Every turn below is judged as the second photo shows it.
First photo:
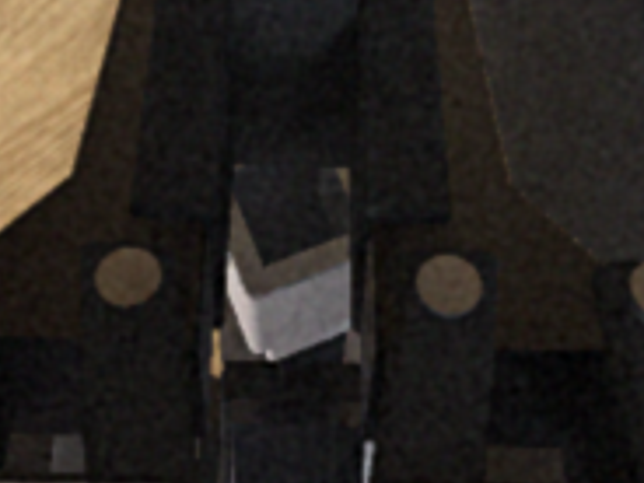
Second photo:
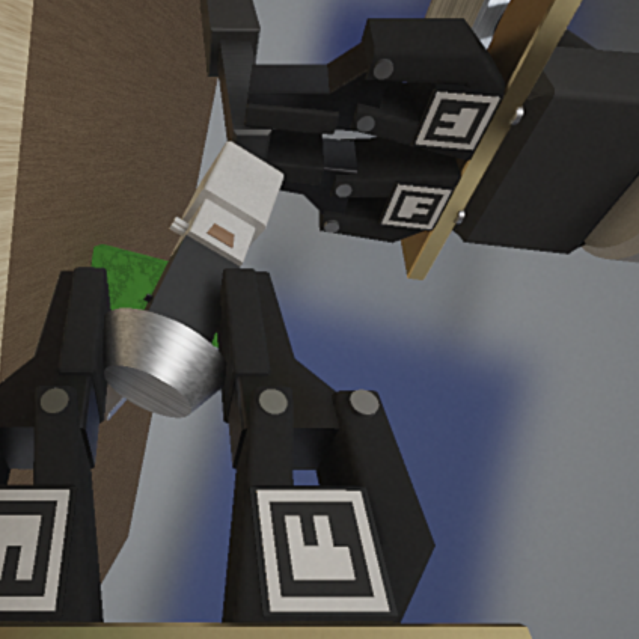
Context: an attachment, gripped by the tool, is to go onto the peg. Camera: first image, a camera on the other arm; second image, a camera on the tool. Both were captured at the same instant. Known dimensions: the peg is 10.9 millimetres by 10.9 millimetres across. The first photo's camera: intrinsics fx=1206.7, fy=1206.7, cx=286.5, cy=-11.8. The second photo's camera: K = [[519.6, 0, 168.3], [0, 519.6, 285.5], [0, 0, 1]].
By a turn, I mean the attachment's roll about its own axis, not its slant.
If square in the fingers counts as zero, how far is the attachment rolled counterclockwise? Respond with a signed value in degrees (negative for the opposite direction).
-22.9
